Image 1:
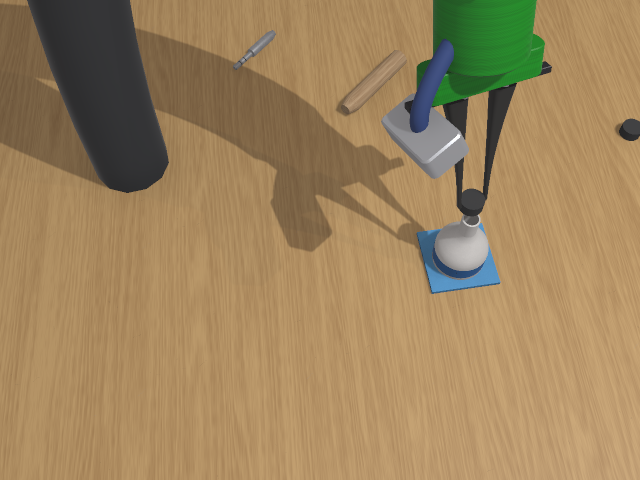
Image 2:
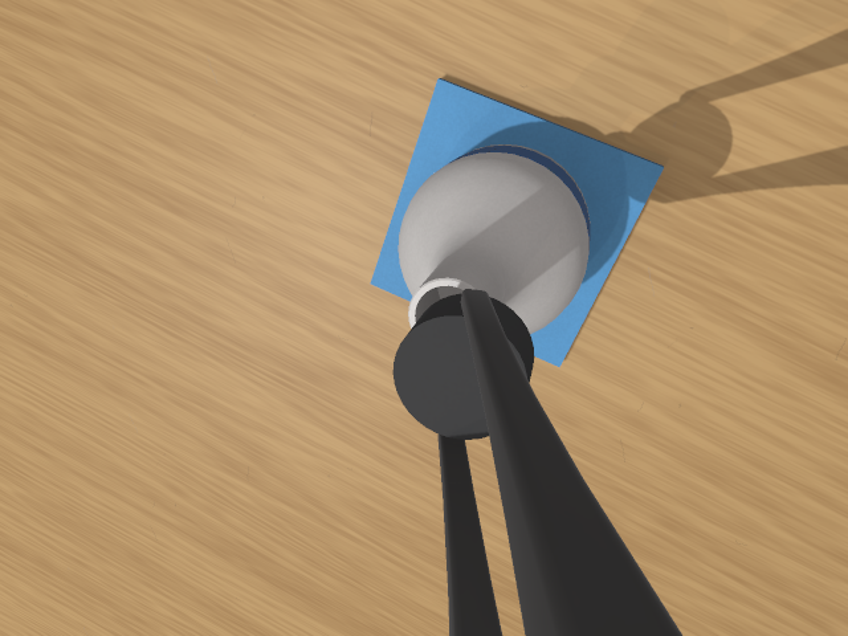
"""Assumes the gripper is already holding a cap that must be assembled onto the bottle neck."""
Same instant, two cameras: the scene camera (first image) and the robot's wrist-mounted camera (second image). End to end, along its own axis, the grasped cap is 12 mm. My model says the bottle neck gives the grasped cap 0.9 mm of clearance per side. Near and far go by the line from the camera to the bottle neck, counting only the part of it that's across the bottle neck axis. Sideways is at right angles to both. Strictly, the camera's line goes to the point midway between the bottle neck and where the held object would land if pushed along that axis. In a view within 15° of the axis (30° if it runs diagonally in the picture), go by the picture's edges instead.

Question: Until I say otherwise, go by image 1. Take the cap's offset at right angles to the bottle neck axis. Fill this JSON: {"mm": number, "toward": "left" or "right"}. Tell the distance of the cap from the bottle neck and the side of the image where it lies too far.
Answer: {"mm": 4.5, "toward": "left"}
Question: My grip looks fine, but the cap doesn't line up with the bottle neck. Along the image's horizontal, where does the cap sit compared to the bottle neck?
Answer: To the left of it.
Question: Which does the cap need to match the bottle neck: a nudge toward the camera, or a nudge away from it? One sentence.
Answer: It needs a nudge toward the camera.
